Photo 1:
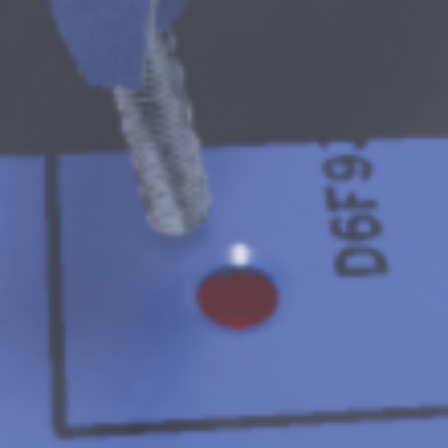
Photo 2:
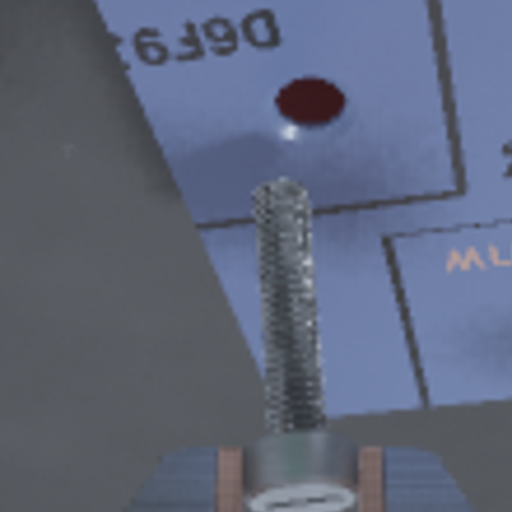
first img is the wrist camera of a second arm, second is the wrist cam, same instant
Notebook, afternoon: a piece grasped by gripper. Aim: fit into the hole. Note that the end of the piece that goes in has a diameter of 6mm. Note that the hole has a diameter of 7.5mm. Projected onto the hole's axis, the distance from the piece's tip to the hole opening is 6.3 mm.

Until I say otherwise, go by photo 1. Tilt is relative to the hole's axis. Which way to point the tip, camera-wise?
Toward the camera.

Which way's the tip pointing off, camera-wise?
Away from the camera.

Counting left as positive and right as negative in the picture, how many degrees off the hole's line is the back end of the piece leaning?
9.0°

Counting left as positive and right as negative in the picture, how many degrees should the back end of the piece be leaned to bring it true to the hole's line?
-9.0°

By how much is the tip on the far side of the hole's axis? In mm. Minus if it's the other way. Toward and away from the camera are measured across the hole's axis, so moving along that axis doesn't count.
3.8

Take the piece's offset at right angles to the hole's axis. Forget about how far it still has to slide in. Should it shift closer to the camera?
Yes

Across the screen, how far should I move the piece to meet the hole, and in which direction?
5.6 mm to the right

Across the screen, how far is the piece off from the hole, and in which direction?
5.6 mm to the left
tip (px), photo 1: [178, 210]
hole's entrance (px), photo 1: [238, 290]
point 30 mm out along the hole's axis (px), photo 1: [247, 57]
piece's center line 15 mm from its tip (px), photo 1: [153, 103]
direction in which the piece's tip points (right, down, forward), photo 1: [0.11, 0.72, 0.68]
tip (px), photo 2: [280, 192]
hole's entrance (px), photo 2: [310, 109]
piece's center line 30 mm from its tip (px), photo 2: [299, 454]
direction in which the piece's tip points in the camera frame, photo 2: [-0.08, -0.92, 0.38]
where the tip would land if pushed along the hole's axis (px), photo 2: [281, 148]
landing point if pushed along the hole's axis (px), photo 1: [177, 255]

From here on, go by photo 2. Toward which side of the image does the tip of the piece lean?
Left

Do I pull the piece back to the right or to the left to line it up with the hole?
right

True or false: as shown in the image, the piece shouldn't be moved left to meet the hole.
True
